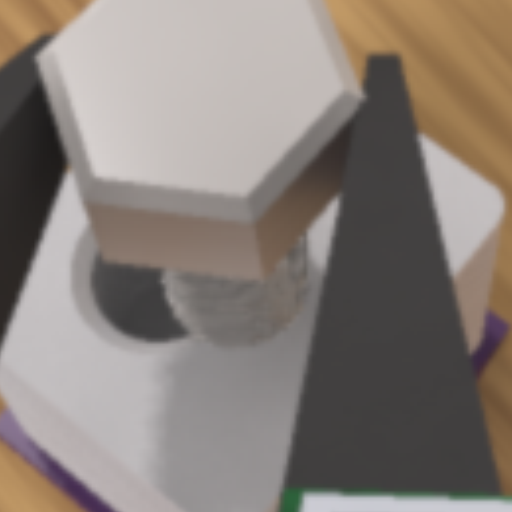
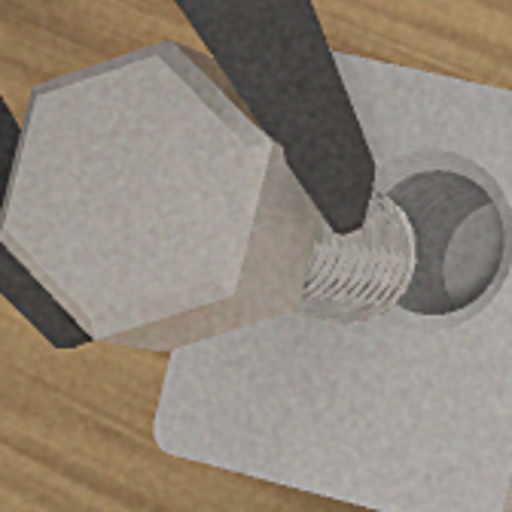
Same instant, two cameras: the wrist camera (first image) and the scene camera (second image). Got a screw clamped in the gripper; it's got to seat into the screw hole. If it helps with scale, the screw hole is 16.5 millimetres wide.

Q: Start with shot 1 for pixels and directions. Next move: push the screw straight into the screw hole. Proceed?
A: Not yet. Shift the screw 8 mm left and 5 mm to the far side. Then slide it straight in.
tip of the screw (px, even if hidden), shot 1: (240, 282)
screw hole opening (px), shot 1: (163, 265)
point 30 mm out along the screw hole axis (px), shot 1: (132, 157)
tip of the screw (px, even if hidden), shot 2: (352, 255)
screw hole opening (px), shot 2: (428, 240)
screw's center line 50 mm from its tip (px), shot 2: (142, 192)
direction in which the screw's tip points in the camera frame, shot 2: [0.22, 0.05, 0.97]
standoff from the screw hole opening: 0 mm
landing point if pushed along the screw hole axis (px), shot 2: (353, 255)
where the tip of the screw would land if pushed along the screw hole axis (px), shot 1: (240, 283)
